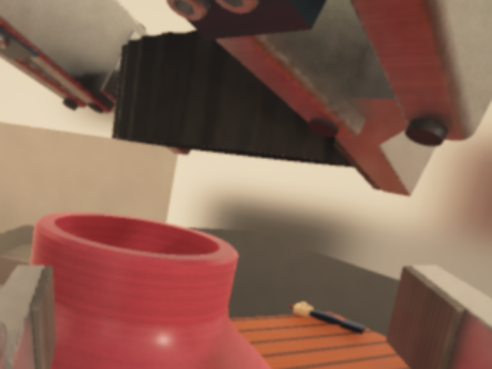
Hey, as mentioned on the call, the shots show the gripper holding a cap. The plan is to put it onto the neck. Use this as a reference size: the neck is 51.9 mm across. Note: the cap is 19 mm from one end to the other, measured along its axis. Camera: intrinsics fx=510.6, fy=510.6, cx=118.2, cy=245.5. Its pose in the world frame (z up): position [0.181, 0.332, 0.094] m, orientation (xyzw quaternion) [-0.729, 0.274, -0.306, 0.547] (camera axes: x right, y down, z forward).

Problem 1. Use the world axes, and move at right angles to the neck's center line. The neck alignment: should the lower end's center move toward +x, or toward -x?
-x
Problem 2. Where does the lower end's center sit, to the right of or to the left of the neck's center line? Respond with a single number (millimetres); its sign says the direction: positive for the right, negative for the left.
+20
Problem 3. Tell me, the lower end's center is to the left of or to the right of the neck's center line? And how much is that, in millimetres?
20 mm right
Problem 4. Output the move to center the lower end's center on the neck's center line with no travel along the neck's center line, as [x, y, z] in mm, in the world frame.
[-3.9, 21.4, 0.0]
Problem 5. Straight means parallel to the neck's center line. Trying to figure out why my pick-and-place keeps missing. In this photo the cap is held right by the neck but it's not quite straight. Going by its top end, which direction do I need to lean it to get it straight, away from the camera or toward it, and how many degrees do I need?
Toward the camera, 2°
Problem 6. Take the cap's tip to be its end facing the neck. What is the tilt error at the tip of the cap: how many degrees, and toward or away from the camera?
2° toward the camera
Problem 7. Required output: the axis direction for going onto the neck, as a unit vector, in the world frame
[0.00, 0.00, -1.00]
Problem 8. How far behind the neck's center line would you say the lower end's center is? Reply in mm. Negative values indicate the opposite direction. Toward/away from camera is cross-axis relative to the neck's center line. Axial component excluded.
-9
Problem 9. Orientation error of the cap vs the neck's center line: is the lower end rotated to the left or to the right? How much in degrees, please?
2° right
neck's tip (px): (137, 232)
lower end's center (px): (235, 153)
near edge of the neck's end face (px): (124, 252)
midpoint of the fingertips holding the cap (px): (280, 137)
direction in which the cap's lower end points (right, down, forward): [-0.12, 0.98, 0.18]
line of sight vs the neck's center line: 79°
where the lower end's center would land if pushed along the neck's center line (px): (216, 253)
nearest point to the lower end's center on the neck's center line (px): (151, 140)
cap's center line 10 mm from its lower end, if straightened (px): (244, 107)
